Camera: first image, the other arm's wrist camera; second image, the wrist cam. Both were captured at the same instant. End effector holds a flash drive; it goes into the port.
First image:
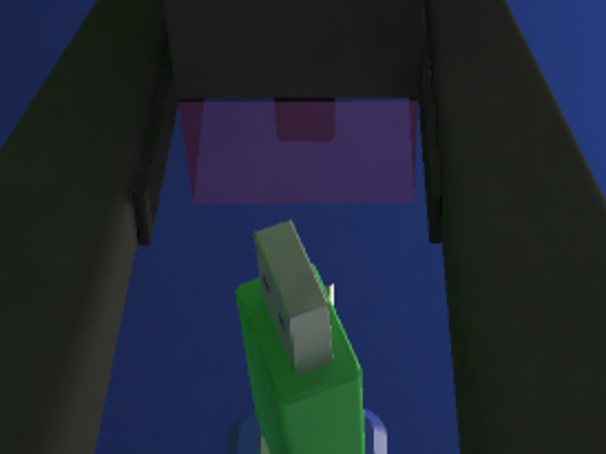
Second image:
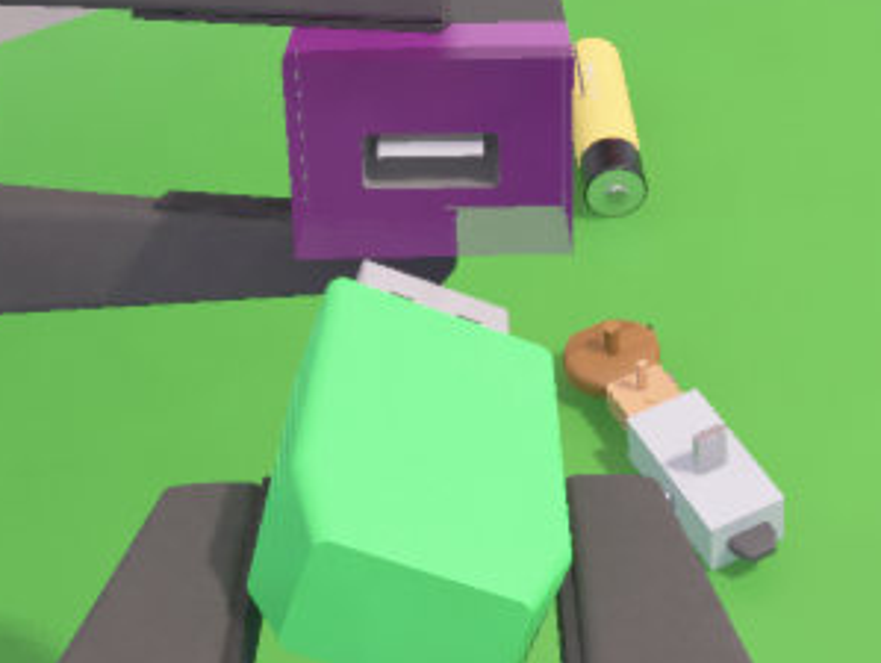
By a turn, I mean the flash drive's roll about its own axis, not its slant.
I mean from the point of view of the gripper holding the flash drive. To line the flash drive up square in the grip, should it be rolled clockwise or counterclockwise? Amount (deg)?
21° counterclockwise
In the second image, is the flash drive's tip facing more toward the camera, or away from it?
Away
